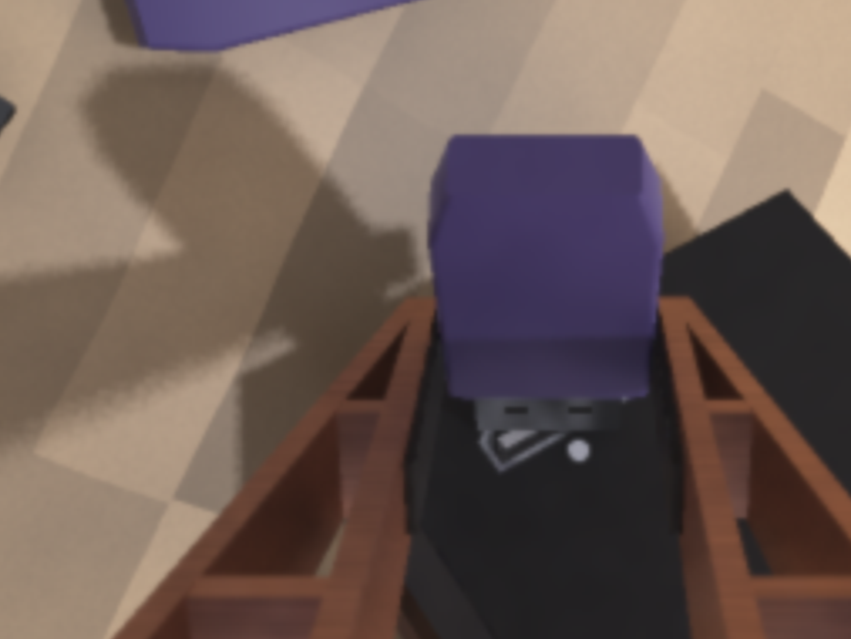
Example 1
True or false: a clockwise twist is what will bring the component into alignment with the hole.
False

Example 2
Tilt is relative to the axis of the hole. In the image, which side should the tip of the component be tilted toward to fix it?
Left

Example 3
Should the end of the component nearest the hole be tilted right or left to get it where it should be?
left

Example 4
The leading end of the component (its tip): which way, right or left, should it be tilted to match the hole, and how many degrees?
Left, 2°
